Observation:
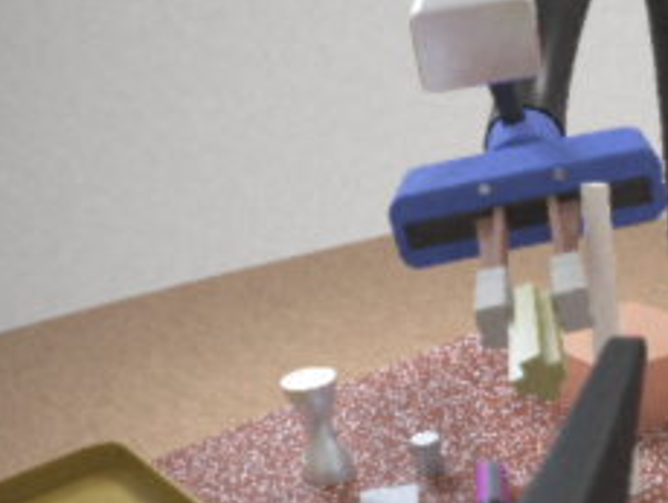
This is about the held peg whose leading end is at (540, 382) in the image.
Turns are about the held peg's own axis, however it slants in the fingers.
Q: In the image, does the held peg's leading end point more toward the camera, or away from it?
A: toward
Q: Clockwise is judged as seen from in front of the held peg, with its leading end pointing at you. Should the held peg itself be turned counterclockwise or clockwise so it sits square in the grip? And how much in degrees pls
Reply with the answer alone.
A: 12° clockwise
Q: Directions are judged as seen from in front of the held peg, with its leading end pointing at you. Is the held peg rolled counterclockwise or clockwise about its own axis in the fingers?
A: counterclockwise
